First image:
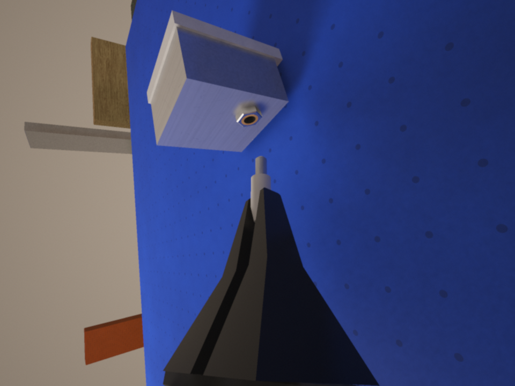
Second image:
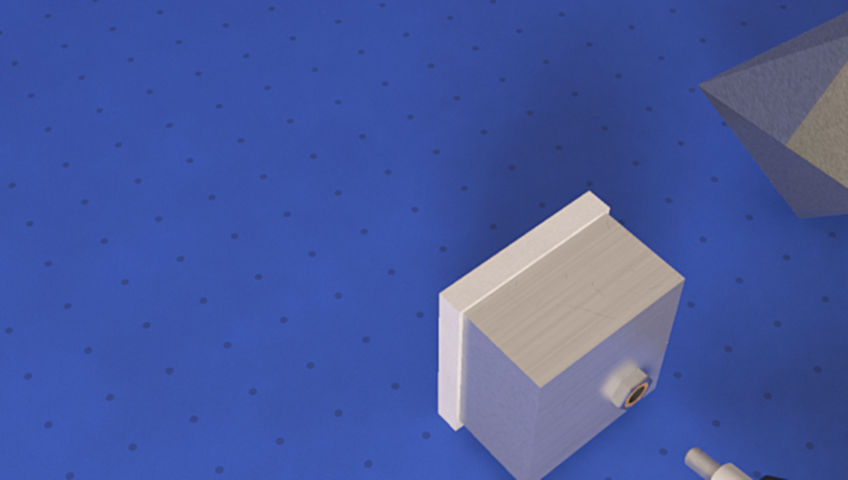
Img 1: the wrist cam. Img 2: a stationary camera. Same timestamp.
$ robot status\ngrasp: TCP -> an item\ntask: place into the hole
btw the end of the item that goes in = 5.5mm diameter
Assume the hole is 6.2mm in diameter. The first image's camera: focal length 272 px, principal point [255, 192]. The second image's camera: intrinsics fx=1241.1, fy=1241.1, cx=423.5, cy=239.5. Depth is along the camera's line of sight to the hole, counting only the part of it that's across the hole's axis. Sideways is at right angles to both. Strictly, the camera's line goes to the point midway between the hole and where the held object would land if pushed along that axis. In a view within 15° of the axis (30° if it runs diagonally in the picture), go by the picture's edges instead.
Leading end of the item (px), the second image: [690, 454]
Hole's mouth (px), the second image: [636, 394]
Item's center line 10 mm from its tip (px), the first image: [261, 176]

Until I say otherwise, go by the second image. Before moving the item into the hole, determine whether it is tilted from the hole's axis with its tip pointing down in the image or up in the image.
Down

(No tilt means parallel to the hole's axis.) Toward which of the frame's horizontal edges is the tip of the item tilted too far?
Toward the bottom edge

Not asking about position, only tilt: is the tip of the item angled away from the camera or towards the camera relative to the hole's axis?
Away
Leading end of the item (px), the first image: [261, 158]
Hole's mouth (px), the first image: [249, 119]
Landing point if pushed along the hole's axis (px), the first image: [251, 121]
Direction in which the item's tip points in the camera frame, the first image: [0.01, -0.91, 0.42]
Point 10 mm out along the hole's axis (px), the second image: [663, 419]
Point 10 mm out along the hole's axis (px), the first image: [254, 136]
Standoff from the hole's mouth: 21.0 mm
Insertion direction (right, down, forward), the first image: [-0.23, -0.92, 0.32]
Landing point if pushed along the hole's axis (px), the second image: [632, 400]
